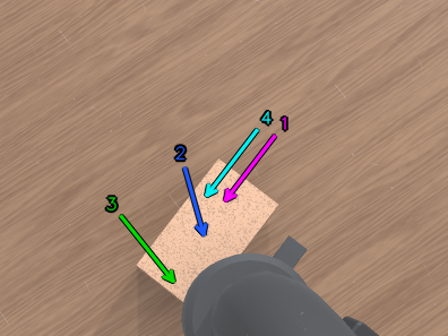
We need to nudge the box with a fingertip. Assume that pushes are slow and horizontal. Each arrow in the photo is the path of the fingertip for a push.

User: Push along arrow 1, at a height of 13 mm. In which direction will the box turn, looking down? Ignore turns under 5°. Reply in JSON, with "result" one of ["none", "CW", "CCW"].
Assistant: {"result": "none"}
